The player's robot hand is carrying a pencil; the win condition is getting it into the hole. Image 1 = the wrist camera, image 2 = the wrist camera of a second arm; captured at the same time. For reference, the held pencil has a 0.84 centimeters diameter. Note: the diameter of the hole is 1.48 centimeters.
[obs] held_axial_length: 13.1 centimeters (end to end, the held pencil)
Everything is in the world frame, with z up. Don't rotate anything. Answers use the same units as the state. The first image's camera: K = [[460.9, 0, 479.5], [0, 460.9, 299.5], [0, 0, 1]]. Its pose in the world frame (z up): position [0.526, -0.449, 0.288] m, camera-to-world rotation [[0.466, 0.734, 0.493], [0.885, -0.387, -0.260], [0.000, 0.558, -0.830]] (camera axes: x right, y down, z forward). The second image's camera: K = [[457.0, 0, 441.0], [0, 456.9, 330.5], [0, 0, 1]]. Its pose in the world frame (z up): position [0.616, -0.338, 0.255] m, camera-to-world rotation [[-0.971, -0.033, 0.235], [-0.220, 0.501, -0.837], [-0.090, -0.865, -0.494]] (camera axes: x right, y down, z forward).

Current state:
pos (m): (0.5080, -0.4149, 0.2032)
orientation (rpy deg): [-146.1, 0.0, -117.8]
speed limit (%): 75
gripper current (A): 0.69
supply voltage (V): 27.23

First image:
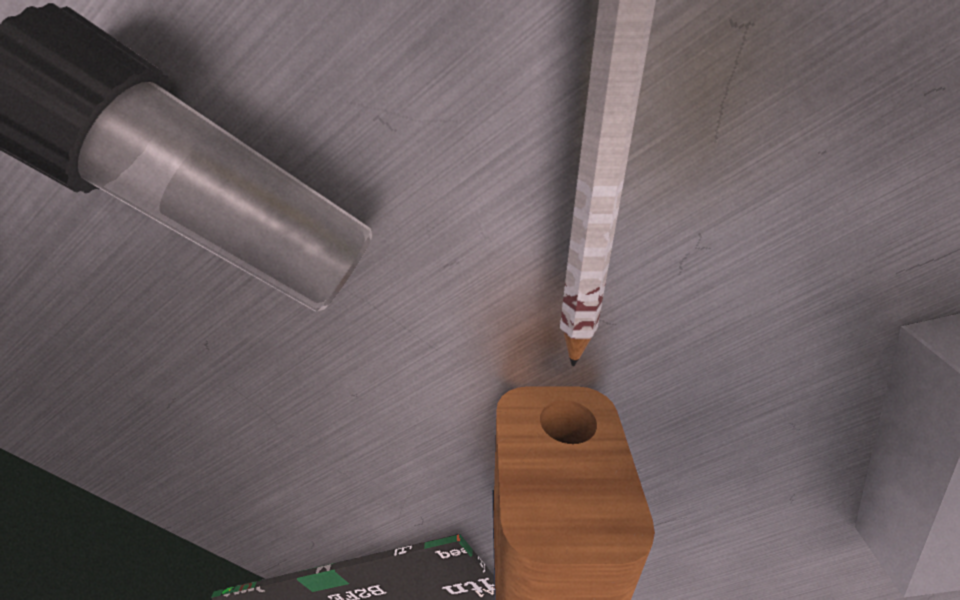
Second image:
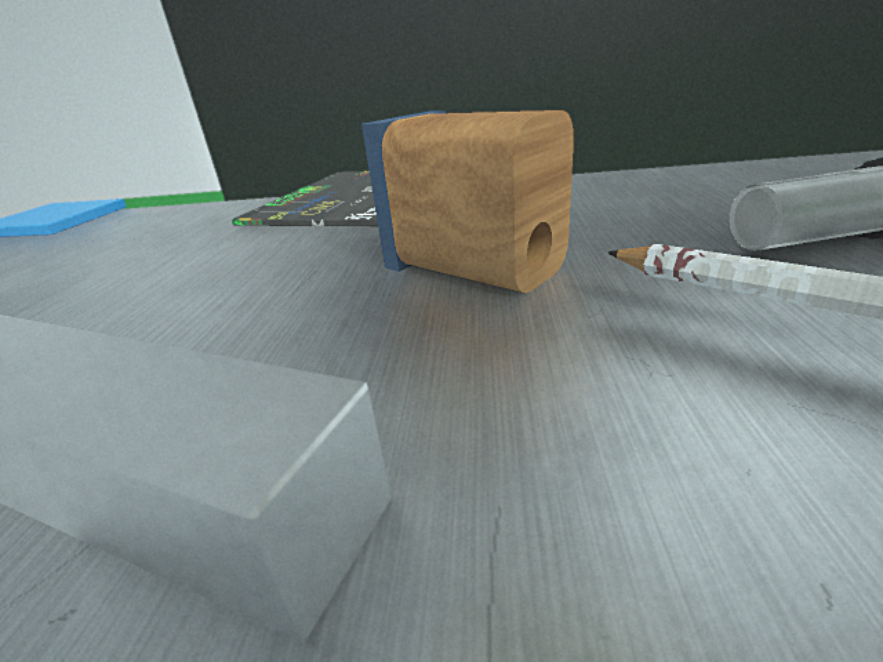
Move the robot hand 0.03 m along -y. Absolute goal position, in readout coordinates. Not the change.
(0.5080, -0.4449, 0.2032)
